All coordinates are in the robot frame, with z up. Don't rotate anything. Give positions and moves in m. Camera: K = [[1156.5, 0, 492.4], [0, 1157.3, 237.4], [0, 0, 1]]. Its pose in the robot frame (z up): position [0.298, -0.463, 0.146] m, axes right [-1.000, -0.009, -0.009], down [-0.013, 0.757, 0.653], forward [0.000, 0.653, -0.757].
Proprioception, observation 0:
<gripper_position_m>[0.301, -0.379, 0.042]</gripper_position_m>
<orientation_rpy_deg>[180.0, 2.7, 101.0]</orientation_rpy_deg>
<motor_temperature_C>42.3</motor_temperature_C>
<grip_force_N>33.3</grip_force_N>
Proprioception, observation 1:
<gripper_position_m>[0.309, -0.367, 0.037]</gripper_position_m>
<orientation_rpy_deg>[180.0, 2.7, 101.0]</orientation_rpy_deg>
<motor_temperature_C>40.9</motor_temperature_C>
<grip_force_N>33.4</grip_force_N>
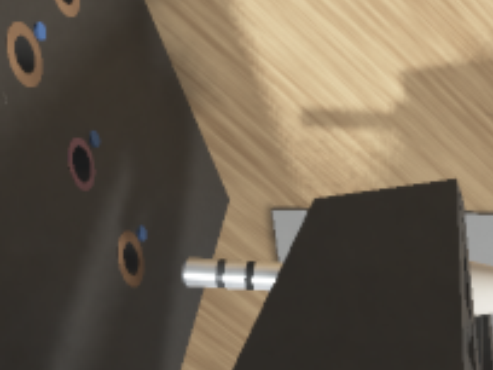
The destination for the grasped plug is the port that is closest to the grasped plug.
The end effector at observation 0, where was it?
[0.301, -0.379, 0.042]

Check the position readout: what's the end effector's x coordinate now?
0.309

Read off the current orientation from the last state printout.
[180.0, 2.7, 101.0]
